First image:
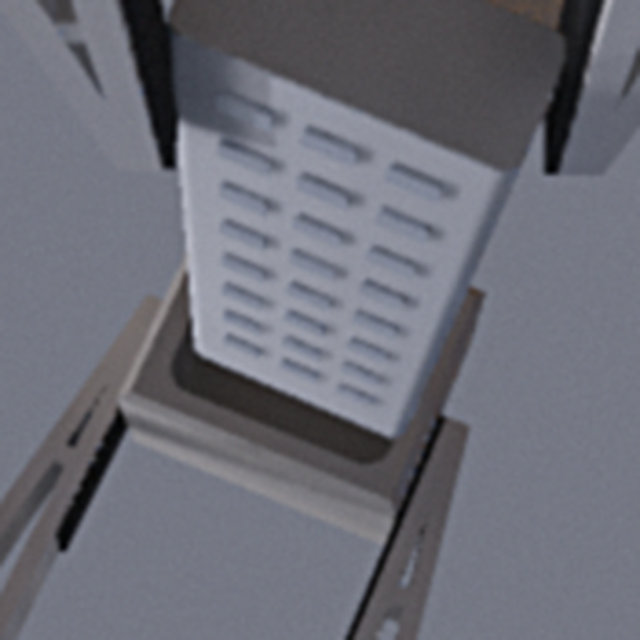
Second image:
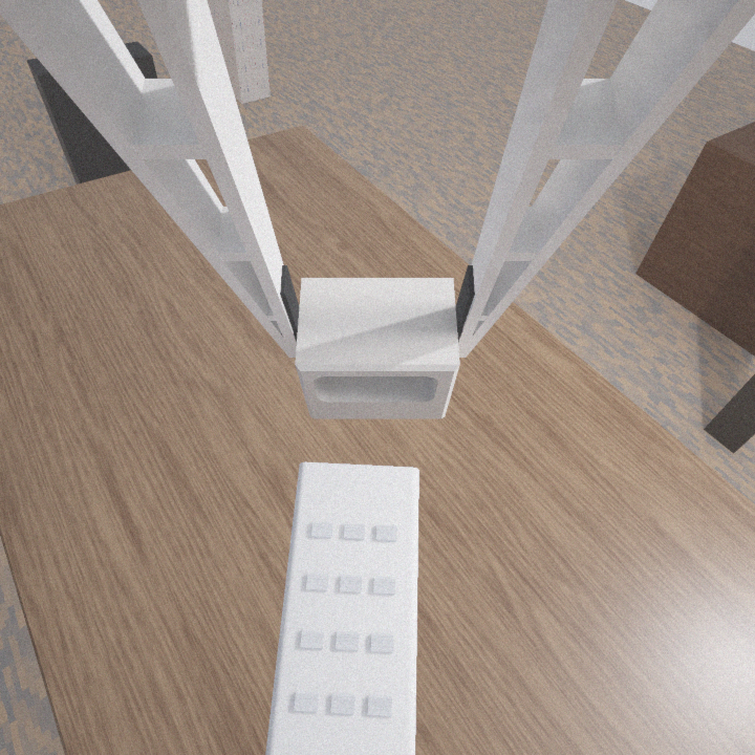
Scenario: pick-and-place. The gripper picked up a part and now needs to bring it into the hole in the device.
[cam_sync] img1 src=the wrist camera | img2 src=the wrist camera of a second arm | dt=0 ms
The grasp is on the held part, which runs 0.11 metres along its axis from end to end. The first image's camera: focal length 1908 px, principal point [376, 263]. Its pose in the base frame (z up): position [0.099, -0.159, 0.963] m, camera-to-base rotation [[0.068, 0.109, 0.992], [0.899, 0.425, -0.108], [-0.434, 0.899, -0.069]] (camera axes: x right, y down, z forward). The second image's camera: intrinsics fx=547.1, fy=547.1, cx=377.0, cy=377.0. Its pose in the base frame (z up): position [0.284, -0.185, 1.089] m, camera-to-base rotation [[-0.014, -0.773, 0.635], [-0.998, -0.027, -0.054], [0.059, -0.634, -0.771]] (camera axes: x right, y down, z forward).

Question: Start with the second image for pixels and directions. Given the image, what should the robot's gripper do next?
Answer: Swing the part's tail end 3° right, pivoting on its leading end. Move the part 4.3 mm right and 1.9 mm away from the camera. Then slide it straight in.

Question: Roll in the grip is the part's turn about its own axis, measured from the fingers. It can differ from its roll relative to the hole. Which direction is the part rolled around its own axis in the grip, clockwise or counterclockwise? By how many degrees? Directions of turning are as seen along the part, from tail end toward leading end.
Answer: 23° clockwise

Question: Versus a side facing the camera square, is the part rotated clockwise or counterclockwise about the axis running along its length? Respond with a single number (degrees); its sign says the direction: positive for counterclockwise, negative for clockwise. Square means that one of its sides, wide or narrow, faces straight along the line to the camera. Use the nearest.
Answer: 2

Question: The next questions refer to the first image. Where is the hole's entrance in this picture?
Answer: [294, 374]

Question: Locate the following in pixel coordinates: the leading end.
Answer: [315, 352]

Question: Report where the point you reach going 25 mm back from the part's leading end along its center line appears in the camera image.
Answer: [323, 304]

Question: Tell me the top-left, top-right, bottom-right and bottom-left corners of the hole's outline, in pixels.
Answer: [209, 278], [425, 366], [380, 473], [161, 382]

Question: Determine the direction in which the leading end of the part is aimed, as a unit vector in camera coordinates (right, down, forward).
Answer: [-0.07, 0.28, 0.96]

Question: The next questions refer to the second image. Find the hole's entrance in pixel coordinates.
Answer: [375, 389]

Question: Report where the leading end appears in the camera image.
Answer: [359, 472]

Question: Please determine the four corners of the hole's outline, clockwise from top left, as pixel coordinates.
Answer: [311, 376], [439, 376], [433, 402], [318, 402]

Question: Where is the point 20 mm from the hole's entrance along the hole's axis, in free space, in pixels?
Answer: [375, 455]

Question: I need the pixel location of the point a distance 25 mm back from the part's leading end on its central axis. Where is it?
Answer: [353, 570]

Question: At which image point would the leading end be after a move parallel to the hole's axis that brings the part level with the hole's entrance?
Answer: [360, 387]

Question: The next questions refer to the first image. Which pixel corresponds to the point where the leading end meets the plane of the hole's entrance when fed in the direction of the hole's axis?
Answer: [315, 397]
